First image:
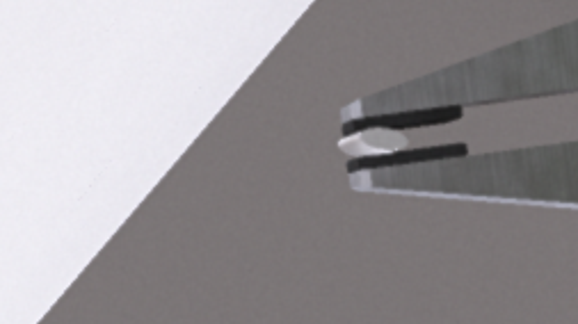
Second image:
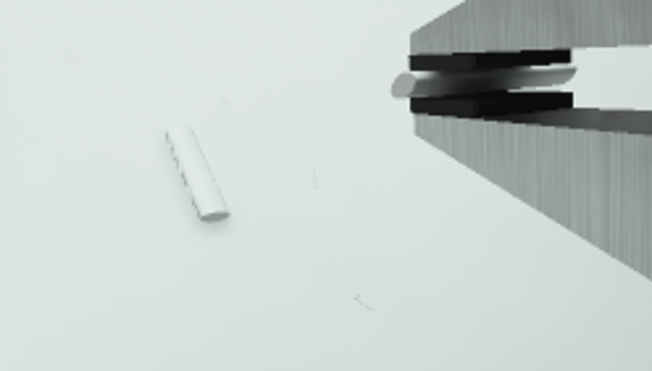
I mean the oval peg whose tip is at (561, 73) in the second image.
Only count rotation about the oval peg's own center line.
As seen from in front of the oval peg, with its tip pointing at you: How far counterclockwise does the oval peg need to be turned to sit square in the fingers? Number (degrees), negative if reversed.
15.7
